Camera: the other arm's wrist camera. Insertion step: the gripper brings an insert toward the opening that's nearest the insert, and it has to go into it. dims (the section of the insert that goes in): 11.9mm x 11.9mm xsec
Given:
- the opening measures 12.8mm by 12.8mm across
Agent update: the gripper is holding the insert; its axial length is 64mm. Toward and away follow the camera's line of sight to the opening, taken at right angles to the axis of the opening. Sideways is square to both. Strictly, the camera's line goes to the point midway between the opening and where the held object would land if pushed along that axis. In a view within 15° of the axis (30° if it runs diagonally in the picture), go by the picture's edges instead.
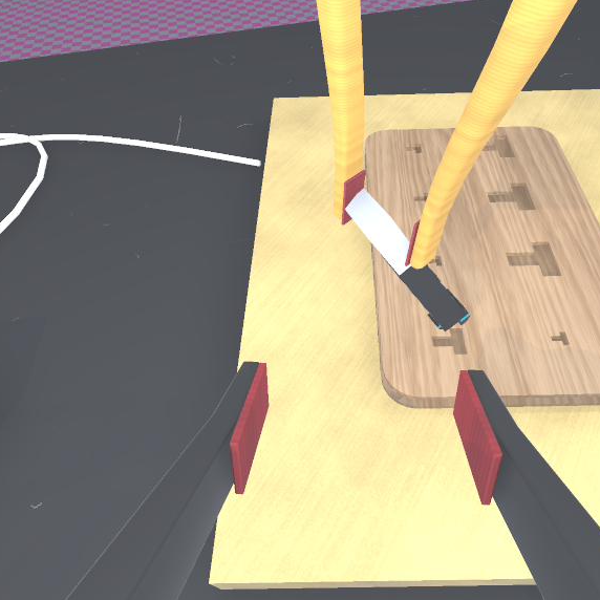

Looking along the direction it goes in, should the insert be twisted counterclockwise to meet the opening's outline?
No.

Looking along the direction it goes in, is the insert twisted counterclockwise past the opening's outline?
Yes.

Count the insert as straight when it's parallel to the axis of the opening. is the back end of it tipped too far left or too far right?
left
